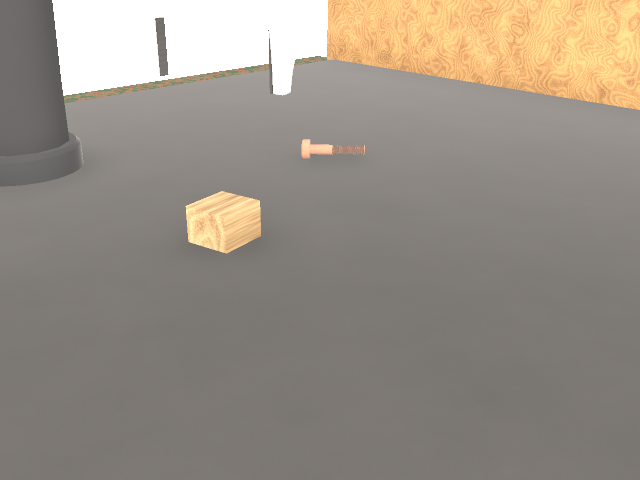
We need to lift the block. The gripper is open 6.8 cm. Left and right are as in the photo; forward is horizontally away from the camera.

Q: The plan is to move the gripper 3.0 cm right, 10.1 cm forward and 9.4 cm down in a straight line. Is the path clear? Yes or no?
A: Yes
